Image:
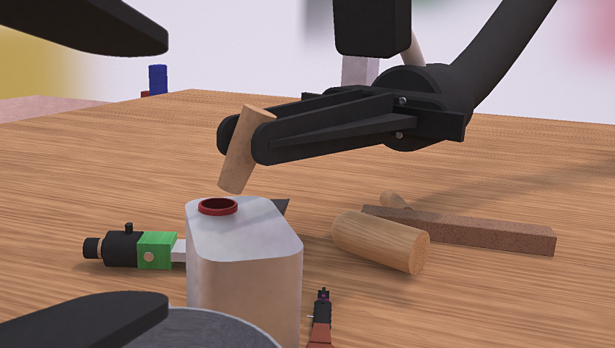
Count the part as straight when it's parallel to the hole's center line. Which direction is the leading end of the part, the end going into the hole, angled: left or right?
left
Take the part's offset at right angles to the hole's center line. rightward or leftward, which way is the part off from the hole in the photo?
rightward
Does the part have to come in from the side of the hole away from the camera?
No
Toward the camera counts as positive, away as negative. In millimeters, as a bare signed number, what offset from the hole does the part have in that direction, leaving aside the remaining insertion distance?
4.2
